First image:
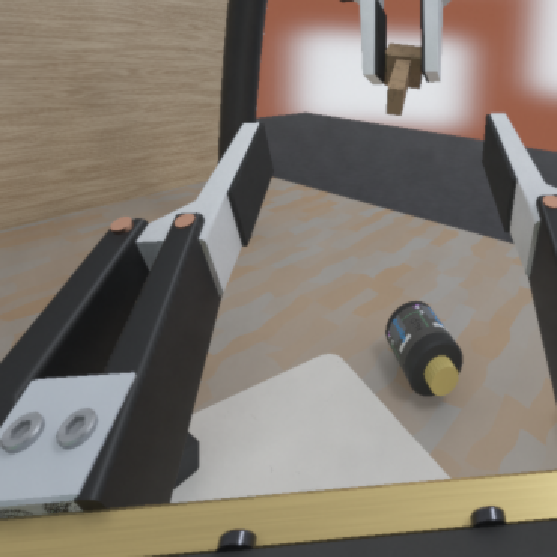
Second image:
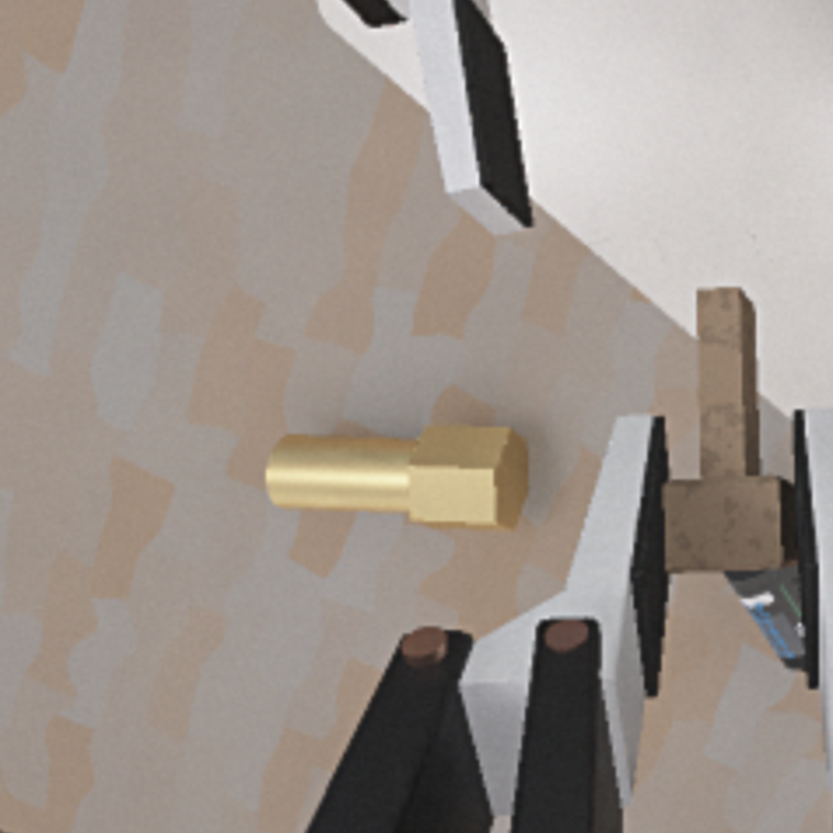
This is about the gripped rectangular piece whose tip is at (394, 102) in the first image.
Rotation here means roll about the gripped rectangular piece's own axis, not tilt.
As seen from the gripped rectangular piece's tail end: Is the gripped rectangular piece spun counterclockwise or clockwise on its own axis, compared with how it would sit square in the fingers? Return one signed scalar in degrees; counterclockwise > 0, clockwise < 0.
10

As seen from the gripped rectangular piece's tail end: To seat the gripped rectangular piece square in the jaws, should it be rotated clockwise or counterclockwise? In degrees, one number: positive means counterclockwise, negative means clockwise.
-10

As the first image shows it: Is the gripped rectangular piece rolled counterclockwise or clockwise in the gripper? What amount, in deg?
Clockwise, 10°
